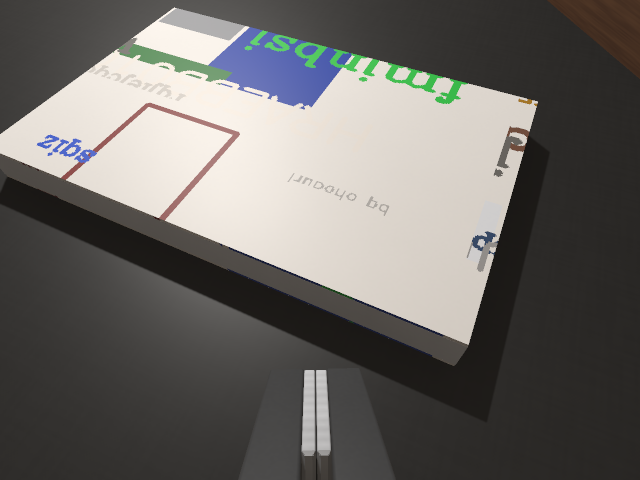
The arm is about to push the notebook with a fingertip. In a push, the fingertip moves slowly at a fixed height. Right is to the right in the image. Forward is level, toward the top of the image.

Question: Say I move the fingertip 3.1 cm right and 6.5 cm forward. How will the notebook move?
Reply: It slides, and turns counterclockwise by about 30° (seen from above).
